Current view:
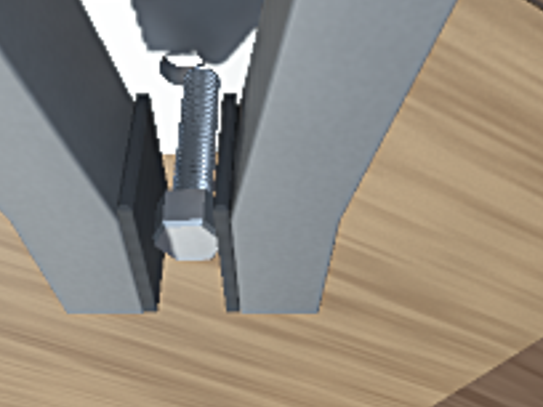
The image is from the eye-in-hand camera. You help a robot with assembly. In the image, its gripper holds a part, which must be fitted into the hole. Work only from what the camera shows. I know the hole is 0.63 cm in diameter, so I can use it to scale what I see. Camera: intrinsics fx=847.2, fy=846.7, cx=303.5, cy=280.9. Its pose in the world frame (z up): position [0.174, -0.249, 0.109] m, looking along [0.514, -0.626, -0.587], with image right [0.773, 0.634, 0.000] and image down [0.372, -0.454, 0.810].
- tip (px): x=202, y=79
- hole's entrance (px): x=182, y=69
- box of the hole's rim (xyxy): [158, 50, 205, 87]
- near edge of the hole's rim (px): x=183, y=50
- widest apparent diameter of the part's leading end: 37 px
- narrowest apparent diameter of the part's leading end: 27 px
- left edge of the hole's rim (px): x=158, y=65
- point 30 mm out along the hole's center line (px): x=159, y=245
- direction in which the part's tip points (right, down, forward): [0.00, -0.85, 0.53]
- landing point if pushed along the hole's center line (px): x=203, y=63
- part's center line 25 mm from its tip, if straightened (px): x=186, y=227
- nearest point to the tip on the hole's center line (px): x=180, y=85

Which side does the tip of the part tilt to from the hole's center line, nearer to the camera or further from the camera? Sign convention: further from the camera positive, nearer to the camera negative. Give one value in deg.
-4

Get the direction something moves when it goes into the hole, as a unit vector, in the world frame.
[0.00, 0.00, -1.00]

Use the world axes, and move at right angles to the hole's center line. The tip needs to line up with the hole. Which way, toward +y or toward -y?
-y

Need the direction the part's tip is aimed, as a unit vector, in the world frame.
[-0.05, 0.05, -1.00]

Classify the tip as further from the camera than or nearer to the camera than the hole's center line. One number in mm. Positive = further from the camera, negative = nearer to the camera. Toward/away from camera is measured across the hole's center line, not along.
-1.5
